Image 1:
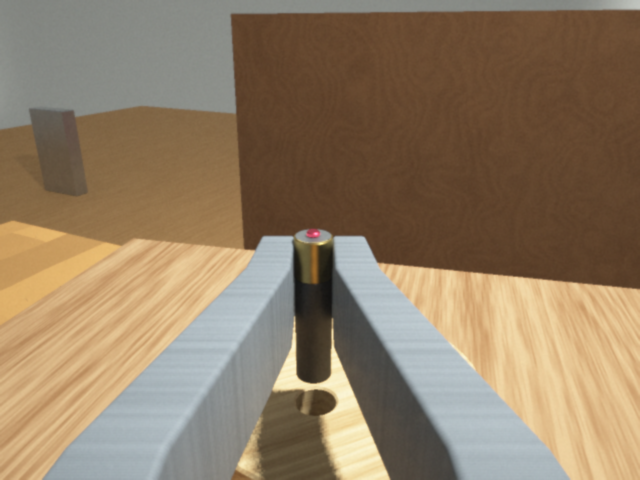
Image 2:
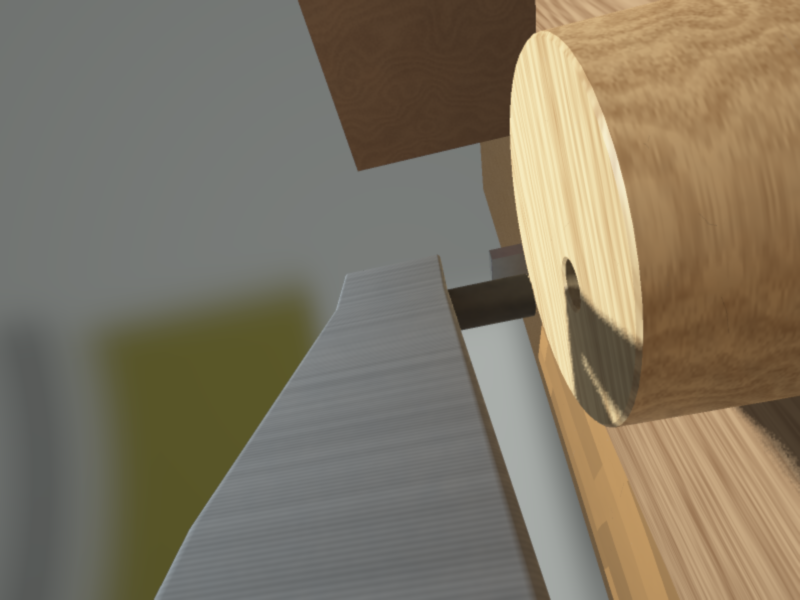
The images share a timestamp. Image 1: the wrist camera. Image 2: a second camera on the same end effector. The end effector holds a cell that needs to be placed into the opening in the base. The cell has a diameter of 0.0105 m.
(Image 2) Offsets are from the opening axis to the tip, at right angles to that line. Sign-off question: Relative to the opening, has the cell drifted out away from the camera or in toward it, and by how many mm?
Out away from the camera, 0.8 mm
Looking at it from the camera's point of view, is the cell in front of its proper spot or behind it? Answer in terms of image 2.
behind
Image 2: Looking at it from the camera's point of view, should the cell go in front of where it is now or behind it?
front
